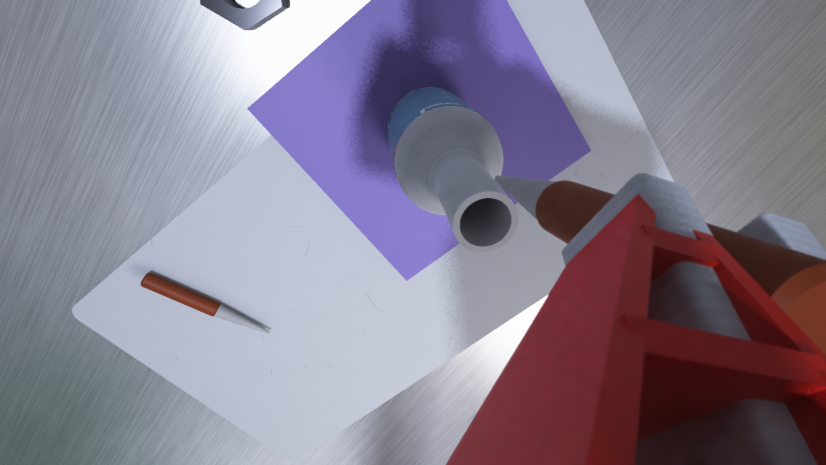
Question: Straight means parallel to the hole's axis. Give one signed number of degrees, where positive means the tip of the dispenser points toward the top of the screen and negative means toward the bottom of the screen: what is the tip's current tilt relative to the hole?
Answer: -10
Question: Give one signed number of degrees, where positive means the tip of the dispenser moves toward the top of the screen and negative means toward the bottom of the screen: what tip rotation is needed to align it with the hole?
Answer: 10
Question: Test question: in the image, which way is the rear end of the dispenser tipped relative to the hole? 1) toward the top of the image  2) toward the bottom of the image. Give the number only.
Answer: 1
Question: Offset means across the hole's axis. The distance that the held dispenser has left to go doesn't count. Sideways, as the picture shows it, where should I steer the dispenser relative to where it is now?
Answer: Further right
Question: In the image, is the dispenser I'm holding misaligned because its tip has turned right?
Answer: No
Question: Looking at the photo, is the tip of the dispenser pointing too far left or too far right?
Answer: It's pointing too far left.
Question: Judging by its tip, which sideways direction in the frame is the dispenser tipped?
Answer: Left
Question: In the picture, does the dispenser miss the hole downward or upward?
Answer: It misses upward in the picture.
